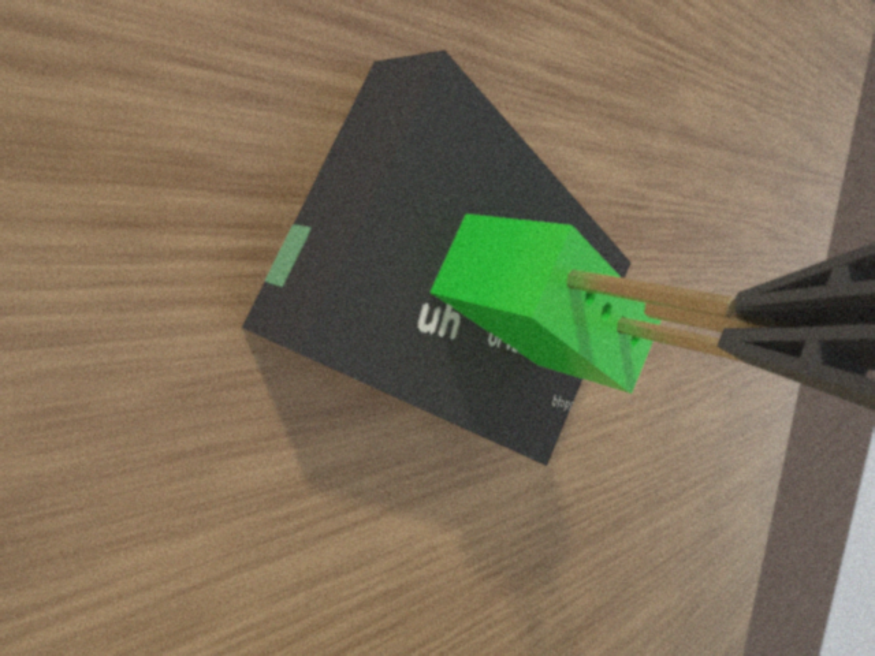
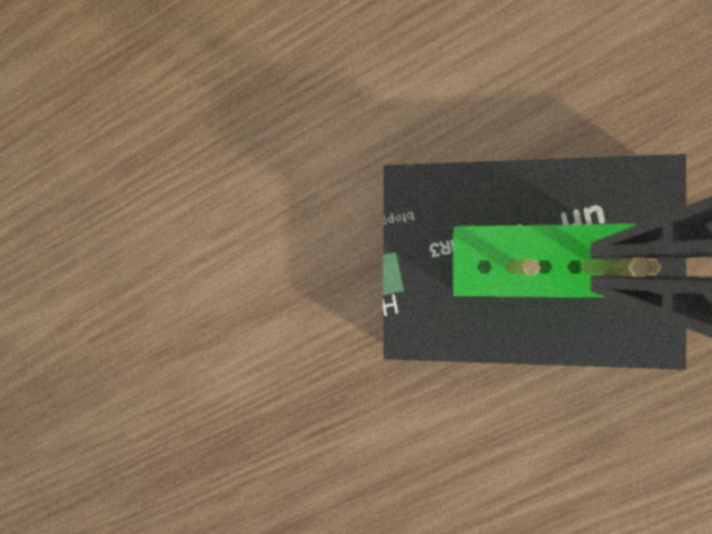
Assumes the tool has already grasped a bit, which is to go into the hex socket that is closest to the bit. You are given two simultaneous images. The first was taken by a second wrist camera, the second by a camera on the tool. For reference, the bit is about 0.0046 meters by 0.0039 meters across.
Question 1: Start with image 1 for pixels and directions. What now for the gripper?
It's lined up and straight, so slide it straight in.

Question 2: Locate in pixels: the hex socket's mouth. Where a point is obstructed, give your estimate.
(590, 295)

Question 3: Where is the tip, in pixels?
(648, 307)

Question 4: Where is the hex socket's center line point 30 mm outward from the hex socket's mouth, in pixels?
(709, 319)

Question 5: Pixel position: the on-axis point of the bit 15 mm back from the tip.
(712, 320)

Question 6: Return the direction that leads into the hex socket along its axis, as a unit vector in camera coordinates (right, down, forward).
[-0.68, -0.20, 0.71]

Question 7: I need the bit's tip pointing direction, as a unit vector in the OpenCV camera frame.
[-0.68, -0.20, 0.70]

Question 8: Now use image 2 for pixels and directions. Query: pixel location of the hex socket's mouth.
(575, 267)

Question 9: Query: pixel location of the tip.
(588, 266)

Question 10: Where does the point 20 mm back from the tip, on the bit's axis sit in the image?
(608, 266)

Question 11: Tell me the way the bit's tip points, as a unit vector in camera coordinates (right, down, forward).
[0.19, 0.00, 0.98]

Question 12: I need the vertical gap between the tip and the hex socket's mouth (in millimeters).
16

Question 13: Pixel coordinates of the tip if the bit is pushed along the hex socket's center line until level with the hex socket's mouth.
(575, 266)

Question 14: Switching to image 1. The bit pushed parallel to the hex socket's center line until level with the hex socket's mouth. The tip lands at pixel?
(590, 296)
